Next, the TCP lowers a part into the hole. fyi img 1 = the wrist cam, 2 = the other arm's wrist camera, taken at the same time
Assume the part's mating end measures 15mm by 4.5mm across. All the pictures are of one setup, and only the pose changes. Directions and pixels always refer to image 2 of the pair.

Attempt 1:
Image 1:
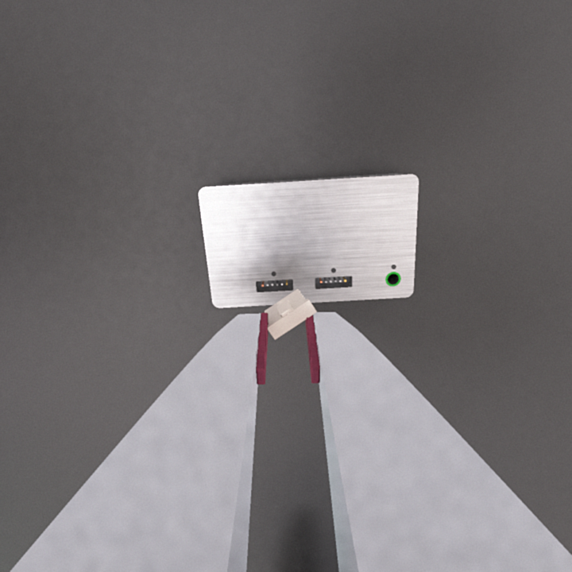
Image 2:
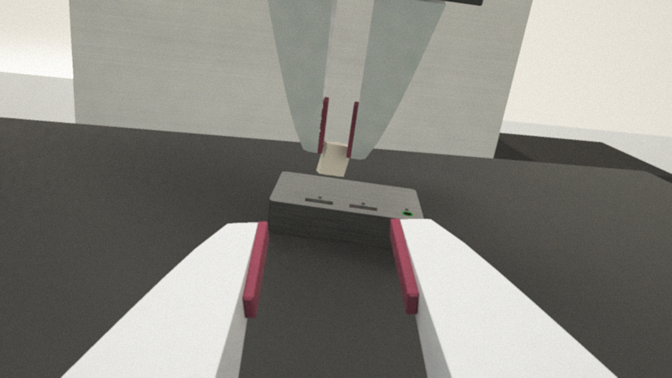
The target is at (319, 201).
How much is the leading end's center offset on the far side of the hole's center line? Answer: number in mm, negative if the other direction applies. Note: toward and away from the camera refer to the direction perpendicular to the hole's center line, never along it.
-2

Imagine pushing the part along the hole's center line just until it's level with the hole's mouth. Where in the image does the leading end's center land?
(325, 203)

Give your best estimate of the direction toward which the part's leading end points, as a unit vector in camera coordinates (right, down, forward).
[-0.28, 0.91, 0.30]

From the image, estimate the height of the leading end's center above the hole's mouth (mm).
17 mm

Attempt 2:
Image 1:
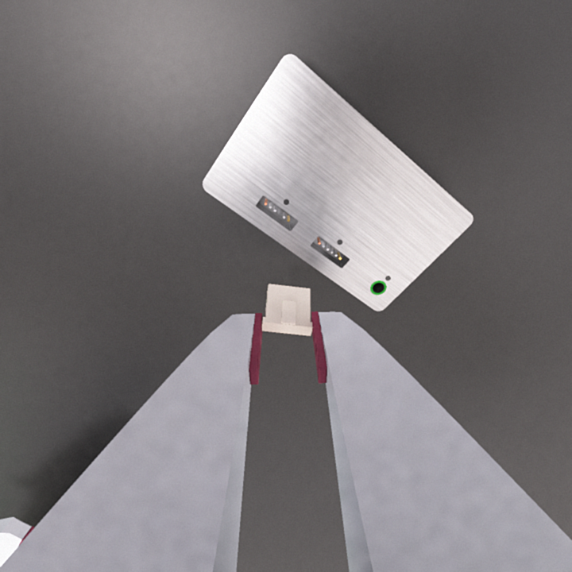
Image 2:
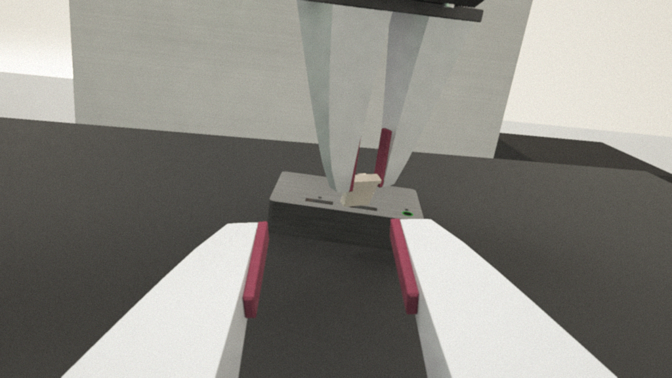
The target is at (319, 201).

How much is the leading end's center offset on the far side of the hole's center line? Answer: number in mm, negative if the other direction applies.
-18

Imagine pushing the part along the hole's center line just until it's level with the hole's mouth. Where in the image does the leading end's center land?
(352, 219)

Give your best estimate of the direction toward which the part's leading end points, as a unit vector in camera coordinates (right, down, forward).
[-0.27, 0.74, 0.62]

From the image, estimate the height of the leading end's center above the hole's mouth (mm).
9 mm

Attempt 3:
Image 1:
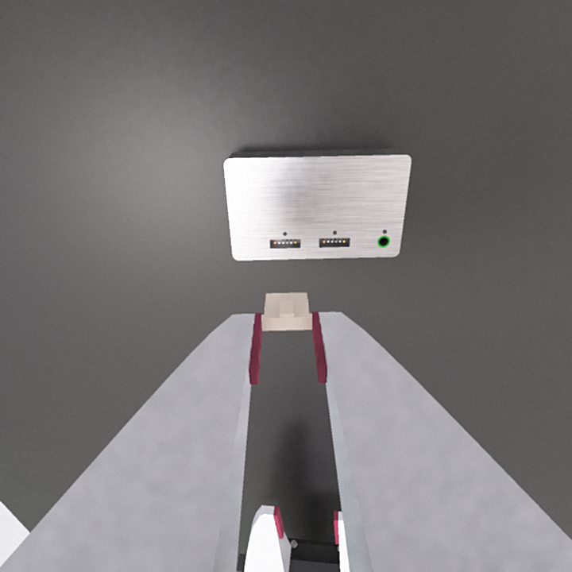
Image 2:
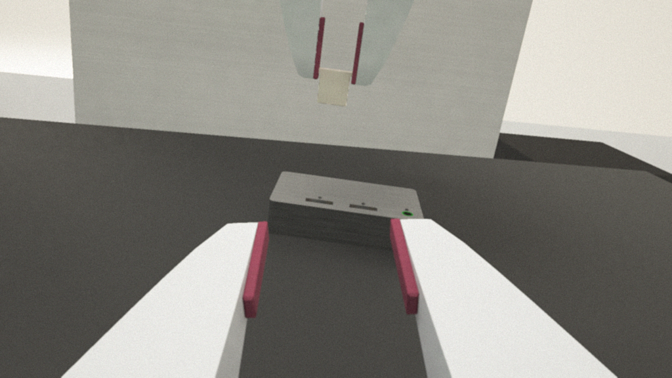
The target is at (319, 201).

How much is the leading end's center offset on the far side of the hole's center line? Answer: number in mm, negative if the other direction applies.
0

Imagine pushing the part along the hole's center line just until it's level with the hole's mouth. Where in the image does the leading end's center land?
(319, 201)

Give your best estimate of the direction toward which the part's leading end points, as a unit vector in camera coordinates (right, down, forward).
[-0.12, 0.93, 0.35]

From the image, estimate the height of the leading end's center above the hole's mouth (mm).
54 mm

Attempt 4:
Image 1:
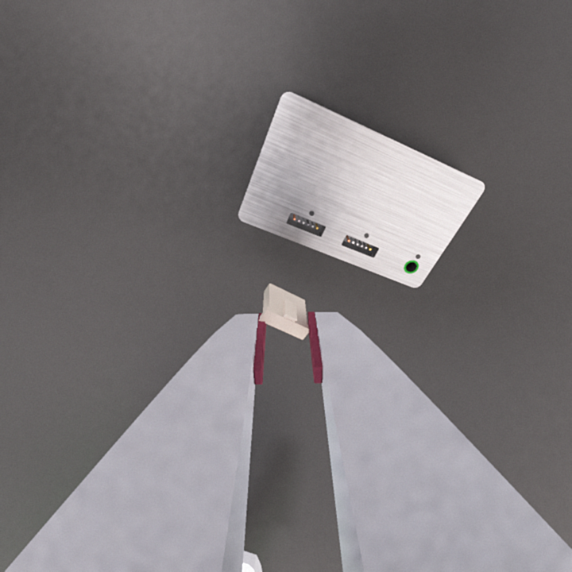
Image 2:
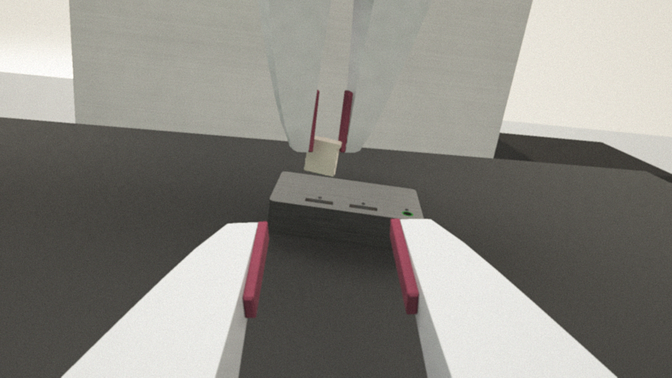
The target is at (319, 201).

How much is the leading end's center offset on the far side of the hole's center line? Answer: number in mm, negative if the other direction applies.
-20

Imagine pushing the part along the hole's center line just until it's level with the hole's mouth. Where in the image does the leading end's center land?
(313, 216)

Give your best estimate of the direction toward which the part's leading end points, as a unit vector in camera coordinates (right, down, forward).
[-0.15, 0.90, 0.41]

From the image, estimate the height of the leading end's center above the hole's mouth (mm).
24 mm
